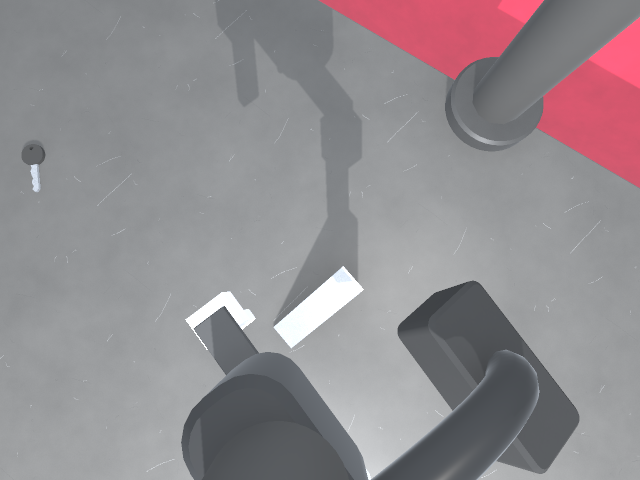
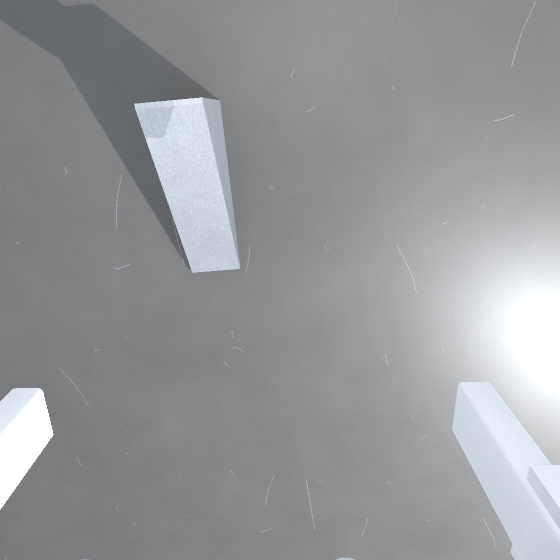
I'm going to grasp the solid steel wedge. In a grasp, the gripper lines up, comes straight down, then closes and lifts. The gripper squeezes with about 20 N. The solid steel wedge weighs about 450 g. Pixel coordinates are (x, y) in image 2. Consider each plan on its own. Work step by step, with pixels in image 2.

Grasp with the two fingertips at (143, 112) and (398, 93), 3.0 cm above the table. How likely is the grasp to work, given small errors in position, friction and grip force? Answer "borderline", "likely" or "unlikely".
Way in: clear.
The fingers overlap it by 1.9 cm from their tips.
They meet a corner or a slope.
That's too steep for friction to hold.
Answer: unlikely

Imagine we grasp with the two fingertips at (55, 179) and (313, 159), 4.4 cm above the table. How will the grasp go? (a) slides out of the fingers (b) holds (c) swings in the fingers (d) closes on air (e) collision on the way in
Way in: clear.
Between the pads: nothing. They close 0.3 cm short of it.
Answer: d

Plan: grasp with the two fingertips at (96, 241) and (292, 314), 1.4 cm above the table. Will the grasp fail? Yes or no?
Way in: clear.
Between the pads: nothing. They close 0.5 cm short of it.
Answer: Yes
